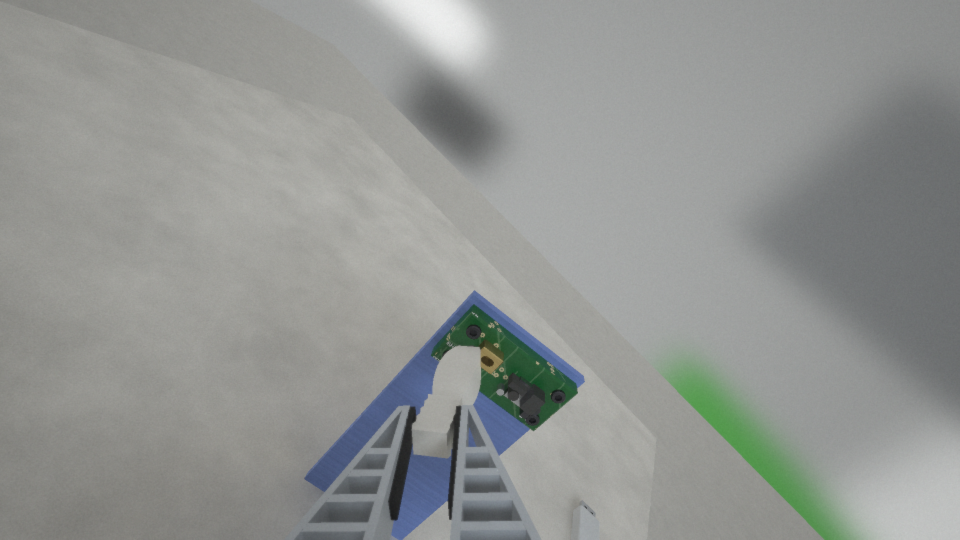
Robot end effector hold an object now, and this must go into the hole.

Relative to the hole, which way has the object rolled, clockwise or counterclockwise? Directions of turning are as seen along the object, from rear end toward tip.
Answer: Counterclockwise
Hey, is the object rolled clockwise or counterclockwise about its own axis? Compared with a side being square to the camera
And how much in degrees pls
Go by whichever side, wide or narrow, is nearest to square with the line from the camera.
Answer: Counterclockwise, 22 degrees
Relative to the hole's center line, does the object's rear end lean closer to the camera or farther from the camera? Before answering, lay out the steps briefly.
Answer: If it were straight, the object would be seen about 32° from end-on
It's seen about 30° from end-on
Its rear end leans 32 - 30 = 2° closer to the camera, so its tip points farther from the camera
=> Closer
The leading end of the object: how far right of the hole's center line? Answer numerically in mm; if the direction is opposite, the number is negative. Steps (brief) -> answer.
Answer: Tip at [472, 347], hole at [487, 361]
Gap along the axis ≈ 2.5 mm
Pushed straight in, it lands at [472, 343]
Its miss has a component of 17.2 px left
Scale that way ≈ 2.72 px/mm
Offset = 17.2 / 2.72 = 6.3 mm
=> -6.3
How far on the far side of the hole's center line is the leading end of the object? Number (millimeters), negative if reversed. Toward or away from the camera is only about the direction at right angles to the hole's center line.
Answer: -6.2
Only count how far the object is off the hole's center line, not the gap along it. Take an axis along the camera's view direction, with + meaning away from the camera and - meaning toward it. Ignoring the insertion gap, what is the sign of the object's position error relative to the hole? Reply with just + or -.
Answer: -
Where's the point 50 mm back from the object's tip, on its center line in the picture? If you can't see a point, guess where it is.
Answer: [432, 438]
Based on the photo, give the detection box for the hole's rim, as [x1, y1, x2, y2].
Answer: [480, 355, 493, 366]
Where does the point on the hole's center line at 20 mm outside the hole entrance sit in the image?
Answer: [482, 395]
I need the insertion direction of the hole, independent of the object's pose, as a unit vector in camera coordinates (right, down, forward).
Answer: [0.10, -0.37, 0.92]
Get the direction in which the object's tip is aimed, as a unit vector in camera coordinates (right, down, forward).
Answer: [0.19, -0.30, 0.93]
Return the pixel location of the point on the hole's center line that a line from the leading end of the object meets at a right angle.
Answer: [486, 365]
